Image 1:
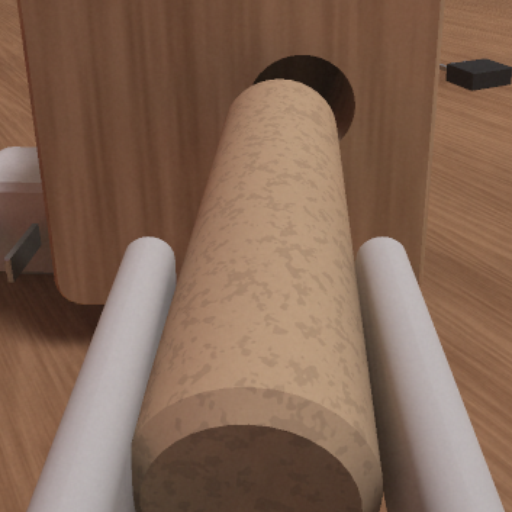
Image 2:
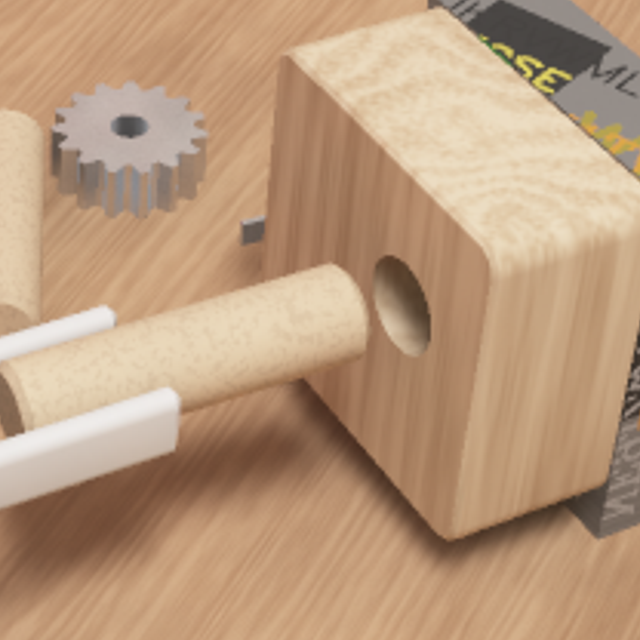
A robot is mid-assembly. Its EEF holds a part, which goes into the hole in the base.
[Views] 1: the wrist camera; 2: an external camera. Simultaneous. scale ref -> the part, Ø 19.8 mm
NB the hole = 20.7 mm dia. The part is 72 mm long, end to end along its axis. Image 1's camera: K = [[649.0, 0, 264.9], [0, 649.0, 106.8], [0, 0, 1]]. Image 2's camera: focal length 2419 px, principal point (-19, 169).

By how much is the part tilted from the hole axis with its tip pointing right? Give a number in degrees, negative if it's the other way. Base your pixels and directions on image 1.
3.2

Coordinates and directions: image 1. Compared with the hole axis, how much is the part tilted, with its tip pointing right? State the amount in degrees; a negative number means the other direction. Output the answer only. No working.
3.2

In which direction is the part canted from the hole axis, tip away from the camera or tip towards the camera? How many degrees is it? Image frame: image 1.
1.5° towards

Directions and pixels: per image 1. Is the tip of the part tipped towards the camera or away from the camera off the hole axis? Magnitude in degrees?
1.5° towards

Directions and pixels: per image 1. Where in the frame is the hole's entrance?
(301, 107)

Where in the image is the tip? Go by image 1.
(280, 128)

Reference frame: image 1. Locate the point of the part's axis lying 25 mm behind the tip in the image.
(275, 197)

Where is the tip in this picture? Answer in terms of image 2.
(349, 309)

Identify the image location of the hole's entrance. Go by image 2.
(401, 305)

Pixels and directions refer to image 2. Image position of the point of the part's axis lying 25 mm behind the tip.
(235, 344)

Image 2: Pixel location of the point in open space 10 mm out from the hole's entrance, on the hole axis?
(358, 320)

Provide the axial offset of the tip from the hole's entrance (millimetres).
9

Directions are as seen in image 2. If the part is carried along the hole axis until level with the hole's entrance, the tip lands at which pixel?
(389, 296)

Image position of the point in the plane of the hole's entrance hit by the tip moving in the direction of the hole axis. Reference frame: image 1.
(279, 111)
